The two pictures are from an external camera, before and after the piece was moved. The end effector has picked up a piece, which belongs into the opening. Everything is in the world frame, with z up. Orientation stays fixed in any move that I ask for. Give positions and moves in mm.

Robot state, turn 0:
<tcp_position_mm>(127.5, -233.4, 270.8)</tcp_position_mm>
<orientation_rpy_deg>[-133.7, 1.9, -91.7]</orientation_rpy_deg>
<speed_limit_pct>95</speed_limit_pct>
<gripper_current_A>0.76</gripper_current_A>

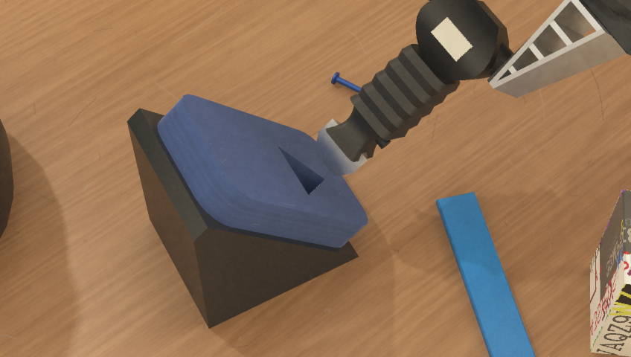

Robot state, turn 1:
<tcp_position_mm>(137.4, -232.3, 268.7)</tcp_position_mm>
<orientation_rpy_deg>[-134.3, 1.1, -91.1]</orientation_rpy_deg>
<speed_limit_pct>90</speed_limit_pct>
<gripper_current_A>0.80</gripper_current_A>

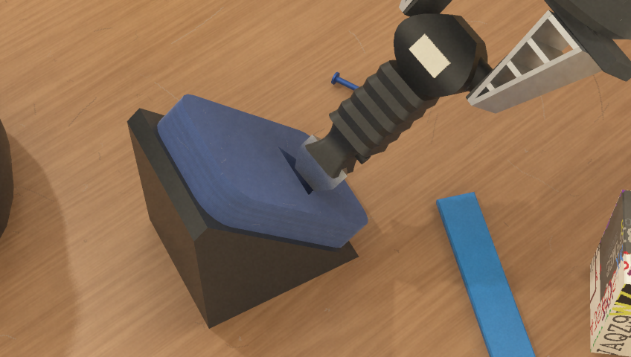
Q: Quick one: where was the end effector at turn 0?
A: (127.5, -233.4, 270.8)
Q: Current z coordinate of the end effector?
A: 268.7
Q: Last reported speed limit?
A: 90%
